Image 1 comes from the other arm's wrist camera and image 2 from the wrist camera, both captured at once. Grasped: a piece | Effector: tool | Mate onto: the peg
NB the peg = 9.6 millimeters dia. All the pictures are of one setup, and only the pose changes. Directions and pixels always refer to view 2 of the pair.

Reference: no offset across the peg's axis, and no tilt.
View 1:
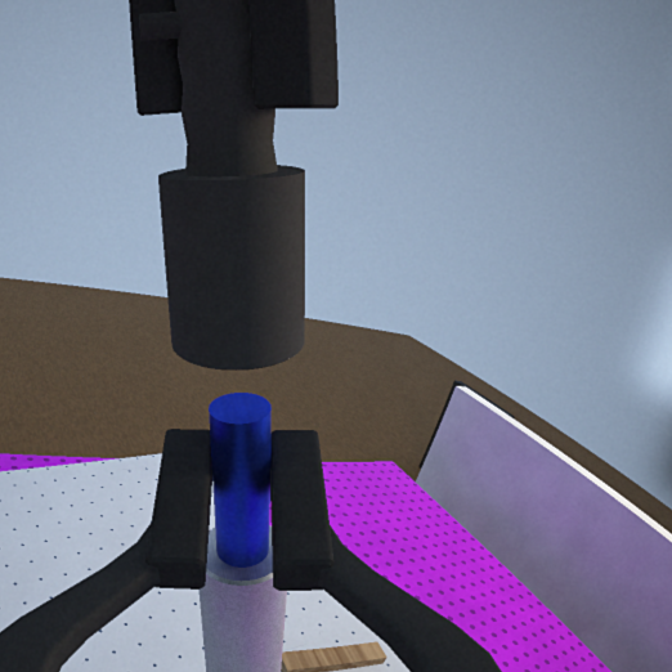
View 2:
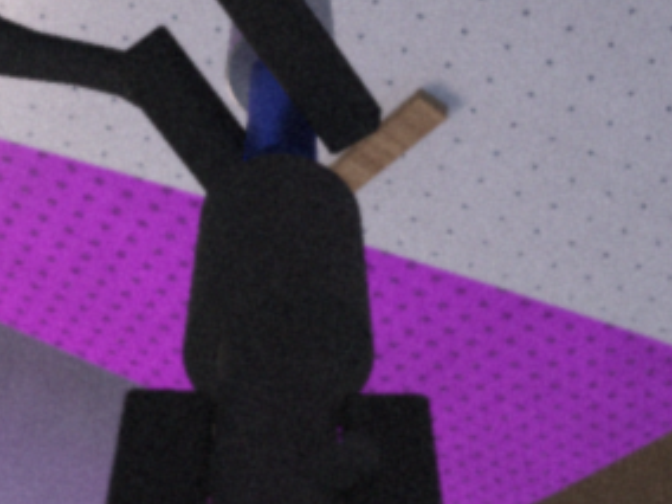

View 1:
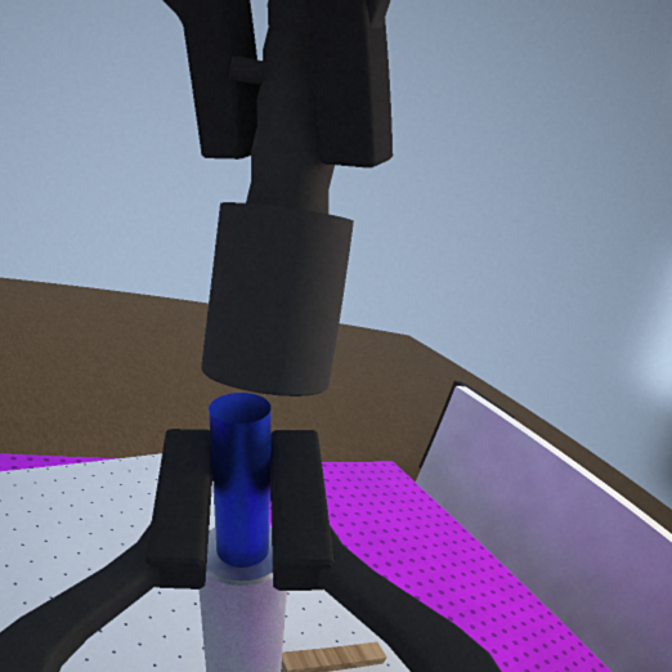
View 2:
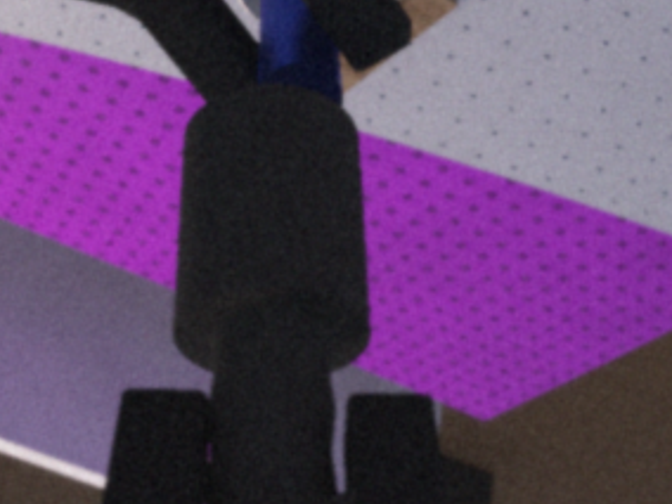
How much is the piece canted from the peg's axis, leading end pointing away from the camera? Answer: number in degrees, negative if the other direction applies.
-16

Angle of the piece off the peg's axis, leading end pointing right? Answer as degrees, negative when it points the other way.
0

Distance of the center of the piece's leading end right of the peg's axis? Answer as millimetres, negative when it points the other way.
-3.3

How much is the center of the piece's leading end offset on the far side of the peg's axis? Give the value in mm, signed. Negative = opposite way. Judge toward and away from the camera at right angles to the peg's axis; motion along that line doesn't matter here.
2.1
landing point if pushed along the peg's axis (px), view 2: (271, 114)
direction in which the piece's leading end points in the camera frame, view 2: [0.03, -0.88, 0.47]

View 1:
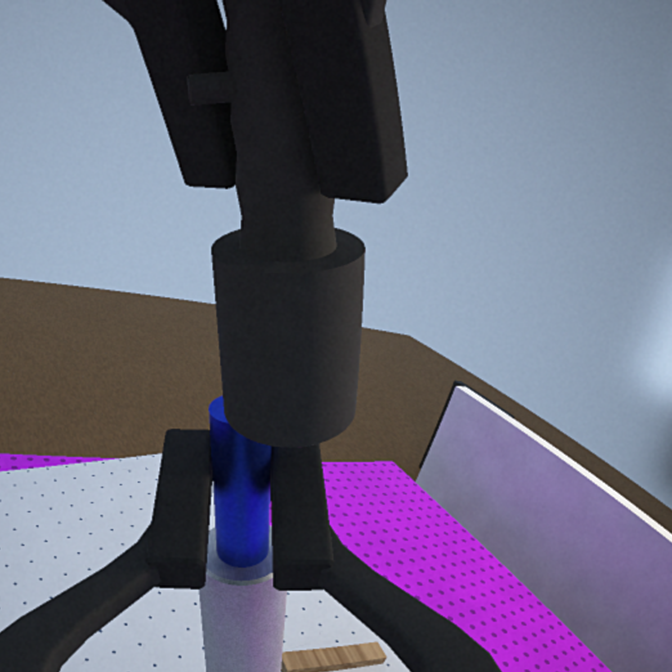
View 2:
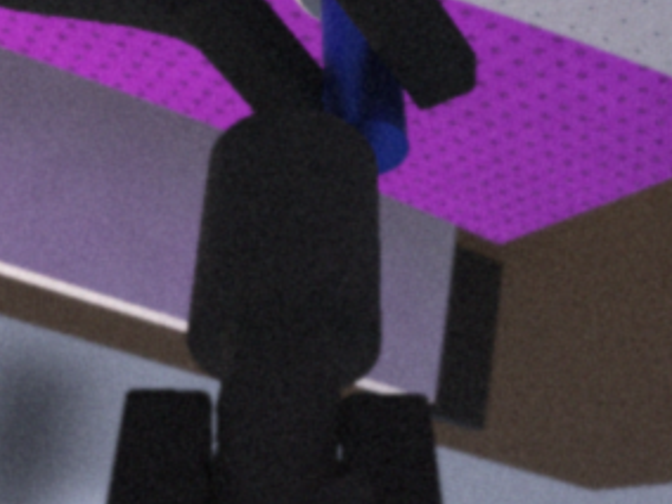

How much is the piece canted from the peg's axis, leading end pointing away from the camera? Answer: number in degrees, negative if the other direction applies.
5

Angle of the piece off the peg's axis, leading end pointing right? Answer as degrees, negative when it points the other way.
2

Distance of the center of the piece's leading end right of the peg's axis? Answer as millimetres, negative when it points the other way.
-8.4

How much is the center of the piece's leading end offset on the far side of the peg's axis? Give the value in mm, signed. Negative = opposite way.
0.5
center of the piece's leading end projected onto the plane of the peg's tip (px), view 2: (293, 154)
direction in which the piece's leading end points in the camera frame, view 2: [0.09, -0.80, 0.59]

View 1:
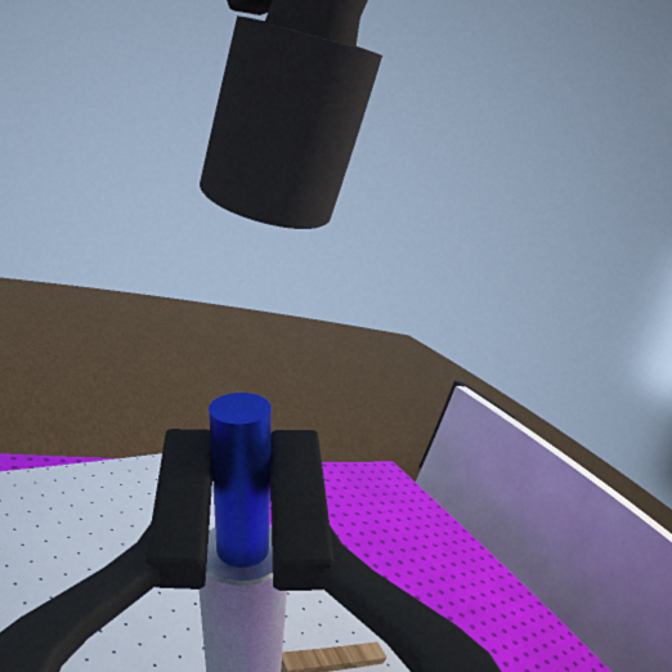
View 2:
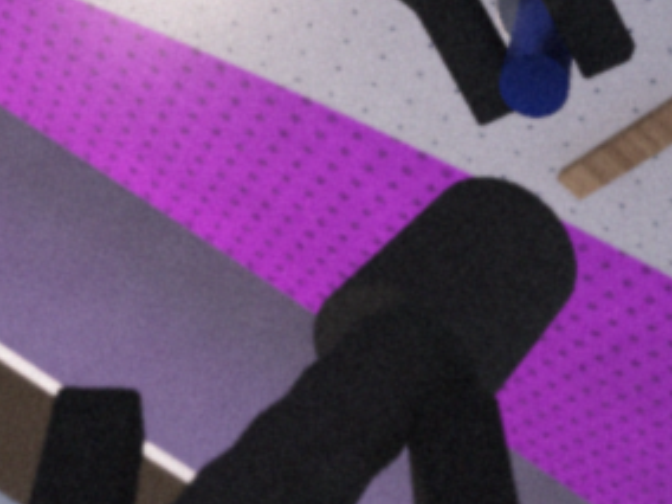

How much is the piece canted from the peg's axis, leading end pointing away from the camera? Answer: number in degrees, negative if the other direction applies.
-1

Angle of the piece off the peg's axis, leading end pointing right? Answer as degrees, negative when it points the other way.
19

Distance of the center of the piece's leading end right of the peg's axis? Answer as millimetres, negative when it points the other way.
-0.2

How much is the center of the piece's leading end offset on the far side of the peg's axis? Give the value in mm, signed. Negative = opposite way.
7.0
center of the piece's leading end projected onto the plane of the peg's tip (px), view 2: (525, 131)
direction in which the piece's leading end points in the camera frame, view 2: [0.62, -0.52, 0.58]

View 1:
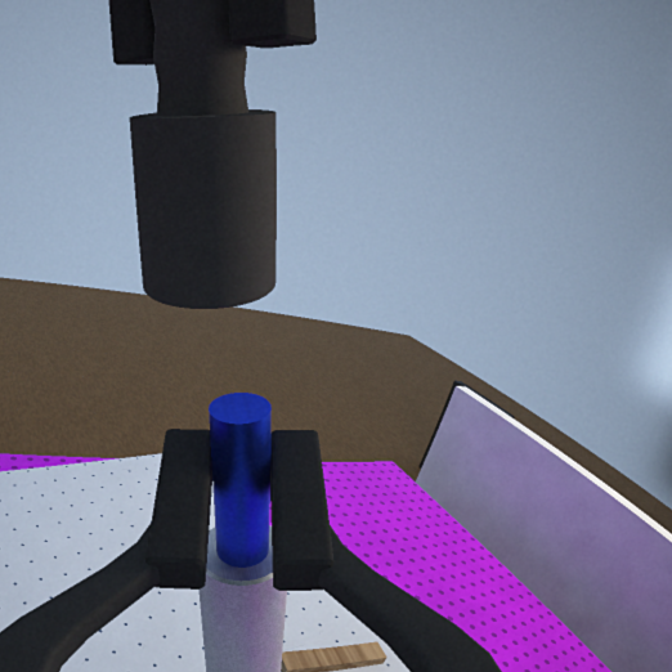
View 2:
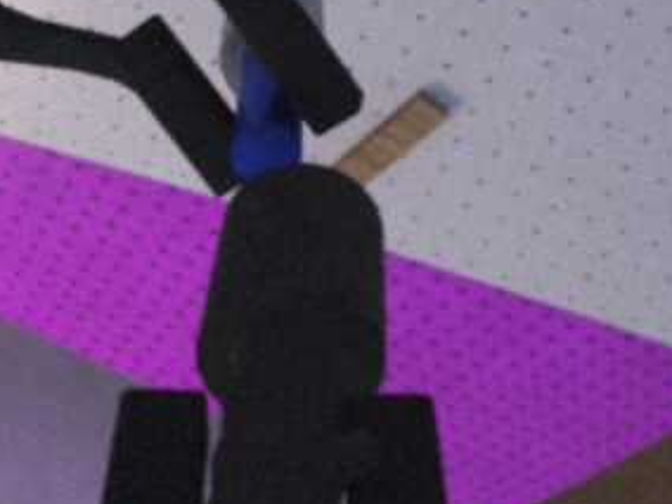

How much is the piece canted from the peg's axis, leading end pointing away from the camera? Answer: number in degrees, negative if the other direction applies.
2

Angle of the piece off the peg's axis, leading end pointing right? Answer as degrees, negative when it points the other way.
3

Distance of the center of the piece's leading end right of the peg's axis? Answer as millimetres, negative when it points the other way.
4.9

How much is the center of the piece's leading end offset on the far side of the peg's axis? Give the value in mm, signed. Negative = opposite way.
-0.1
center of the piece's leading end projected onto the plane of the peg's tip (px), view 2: (302, 156)
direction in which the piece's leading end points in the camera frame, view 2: [0.12, -0.60, 0.79]
